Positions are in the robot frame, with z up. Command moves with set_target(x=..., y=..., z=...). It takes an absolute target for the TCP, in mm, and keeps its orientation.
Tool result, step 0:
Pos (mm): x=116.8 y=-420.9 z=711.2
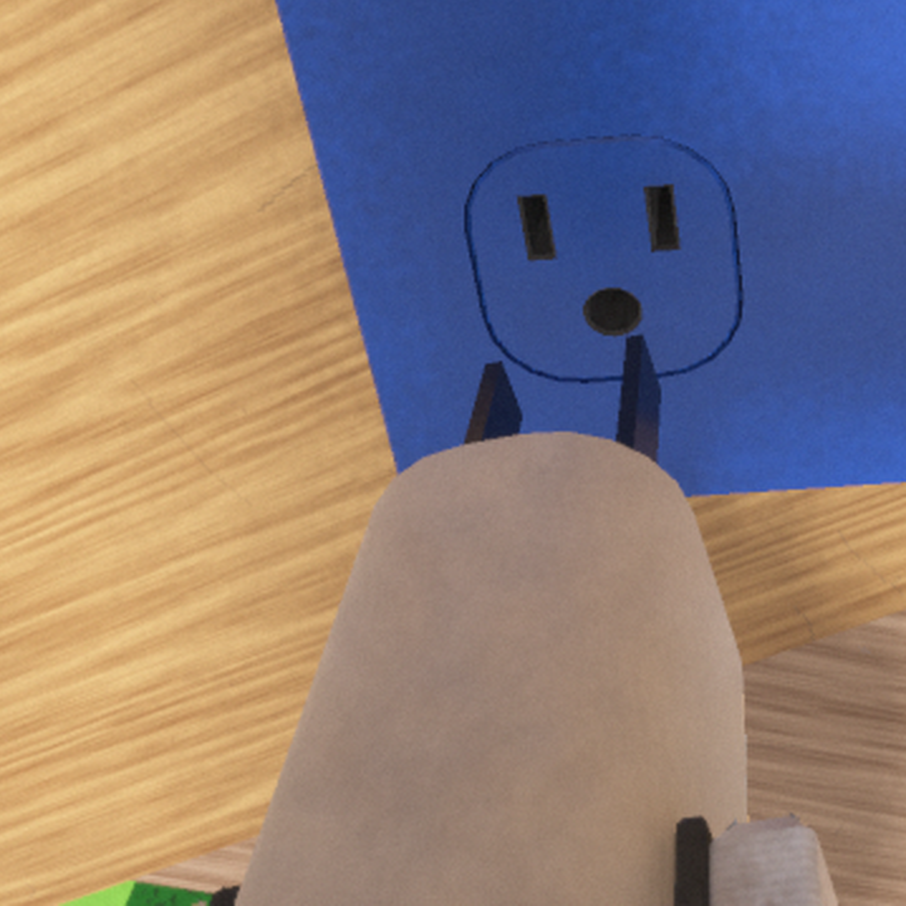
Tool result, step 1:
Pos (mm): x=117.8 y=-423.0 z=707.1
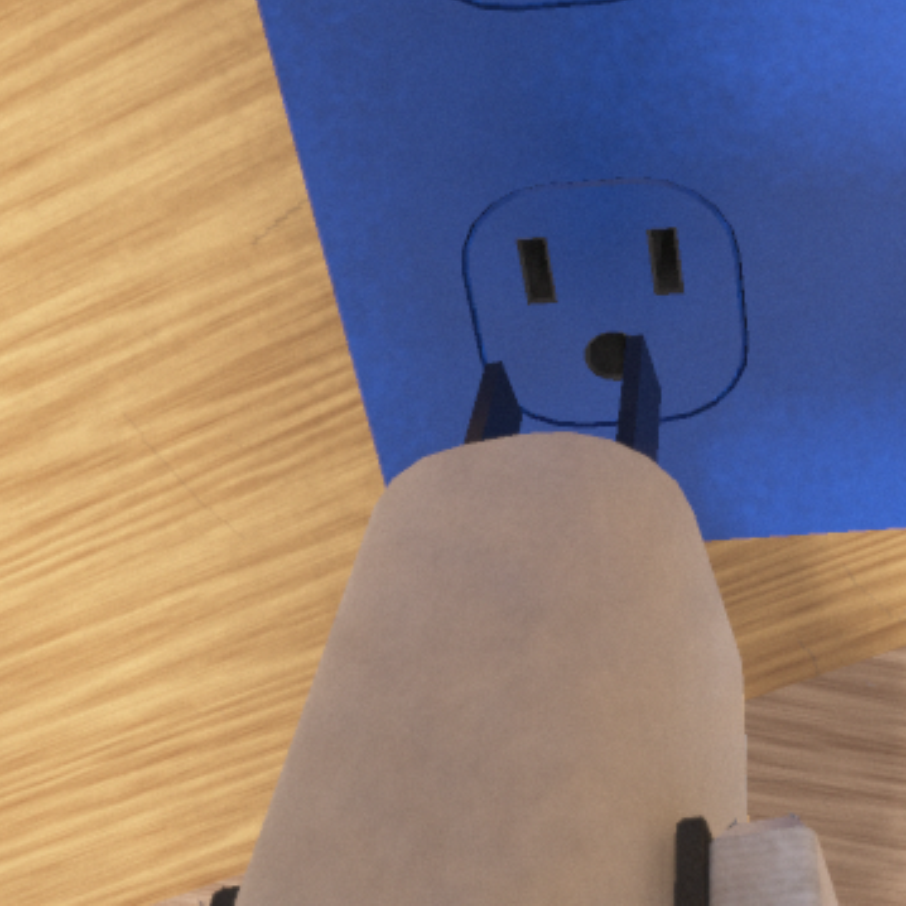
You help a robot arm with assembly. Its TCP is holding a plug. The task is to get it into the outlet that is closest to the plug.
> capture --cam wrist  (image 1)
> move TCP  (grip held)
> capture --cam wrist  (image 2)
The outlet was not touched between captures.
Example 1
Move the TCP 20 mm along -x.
set_target(x=97.8, y=-423.0, z=707.1)

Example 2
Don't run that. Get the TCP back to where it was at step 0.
set_target(x=116.8, y=-420.9, z=711.2)
